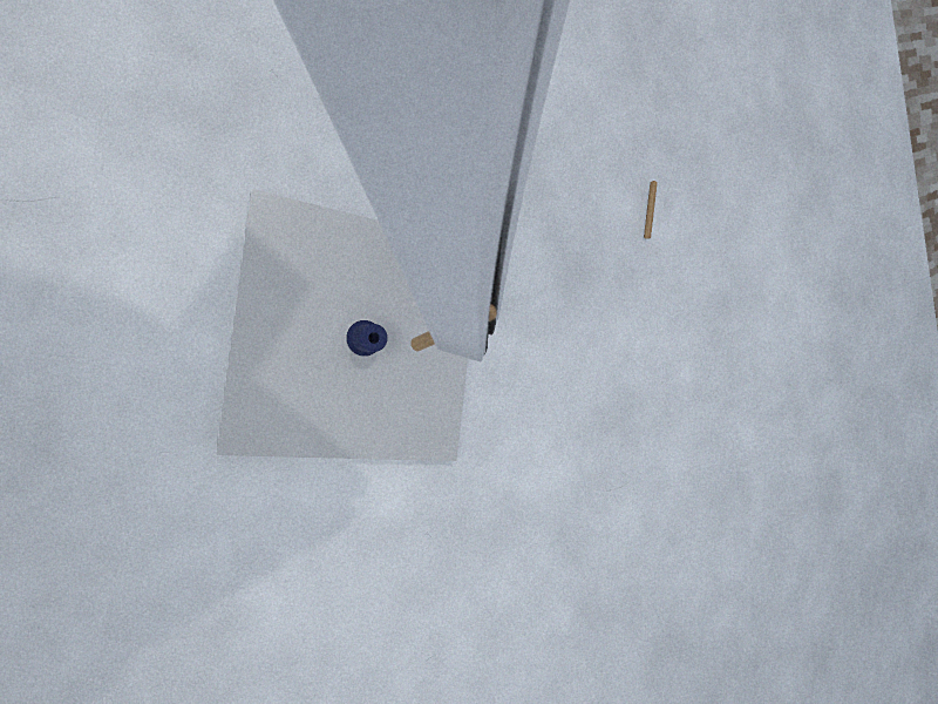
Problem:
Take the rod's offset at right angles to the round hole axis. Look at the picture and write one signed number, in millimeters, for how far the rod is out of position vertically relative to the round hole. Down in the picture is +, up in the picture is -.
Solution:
+2.6 mm
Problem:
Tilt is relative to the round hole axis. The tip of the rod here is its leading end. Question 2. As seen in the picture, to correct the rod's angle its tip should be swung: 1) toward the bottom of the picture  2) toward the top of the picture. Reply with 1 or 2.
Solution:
2
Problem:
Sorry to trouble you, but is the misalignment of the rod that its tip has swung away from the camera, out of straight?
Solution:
No
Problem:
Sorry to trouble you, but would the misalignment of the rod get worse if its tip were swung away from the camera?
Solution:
No
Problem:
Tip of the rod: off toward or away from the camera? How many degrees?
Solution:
Toward, 10.7°
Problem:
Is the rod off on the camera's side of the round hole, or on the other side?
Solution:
the camera's side
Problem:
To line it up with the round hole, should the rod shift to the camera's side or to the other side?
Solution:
the other side
